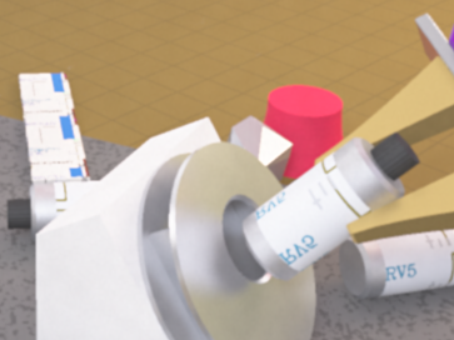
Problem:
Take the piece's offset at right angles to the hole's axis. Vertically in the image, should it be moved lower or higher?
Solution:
Higher
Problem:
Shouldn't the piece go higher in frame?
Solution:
Yes
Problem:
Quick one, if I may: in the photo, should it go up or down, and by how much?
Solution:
Up, 7 mm
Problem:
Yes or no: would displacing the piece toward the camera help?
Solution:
No
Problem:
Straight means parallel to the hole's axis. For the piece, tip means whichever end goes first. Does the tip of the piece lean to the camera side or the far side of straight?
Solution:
It leans to the camera side, by 13°.
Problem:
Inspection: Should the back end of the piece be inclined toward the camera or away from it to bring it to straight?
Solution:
The back end should be inclined 13° toward the camera.
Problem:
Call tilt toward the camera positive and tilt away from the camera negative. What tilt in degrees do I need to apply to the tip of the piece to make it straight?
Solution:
-13°
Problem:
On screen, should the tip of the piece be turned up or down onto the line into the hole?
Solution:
up
